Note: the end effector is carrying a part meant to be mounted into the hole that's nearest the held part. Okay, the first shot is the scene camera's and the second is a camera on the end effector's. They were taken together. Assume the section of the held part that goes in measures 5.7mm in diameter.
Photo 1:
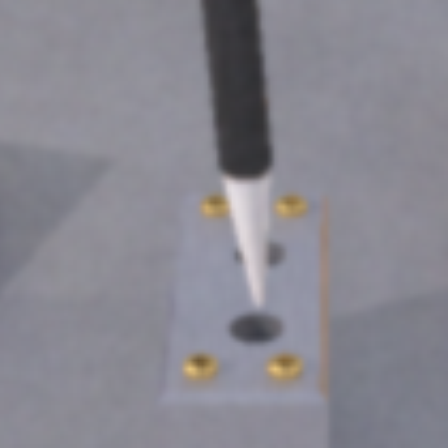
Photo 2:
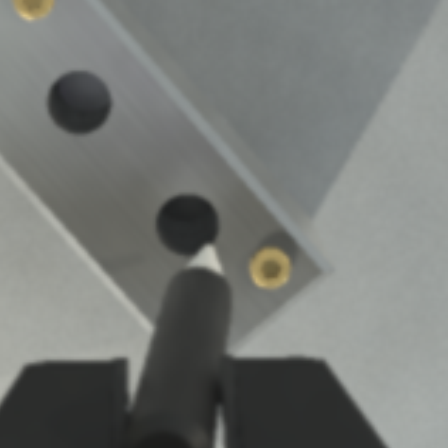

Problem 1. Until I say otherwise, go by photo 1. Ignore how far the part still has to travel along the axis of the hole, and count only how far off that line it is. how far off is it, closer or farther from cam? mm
closer, 2.6 mm

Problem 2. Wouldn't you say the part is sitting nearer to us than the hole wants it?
Yes

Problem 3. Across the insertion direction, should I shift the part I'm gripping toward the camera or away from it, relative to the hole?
I should shift it away from the camera.

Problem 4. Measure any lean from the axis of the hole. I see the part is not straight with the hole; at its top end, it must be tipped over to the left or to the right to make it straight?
It must be tipped to the right.

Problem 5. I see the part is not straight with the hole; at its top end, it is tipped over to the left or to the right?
It is tipped to the left.

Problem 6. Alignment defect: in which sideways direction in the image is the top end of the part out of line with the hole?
Left

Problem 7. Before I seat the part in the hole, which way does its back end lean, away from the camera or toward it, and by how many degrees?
Away from the camera, by 3 degrees.
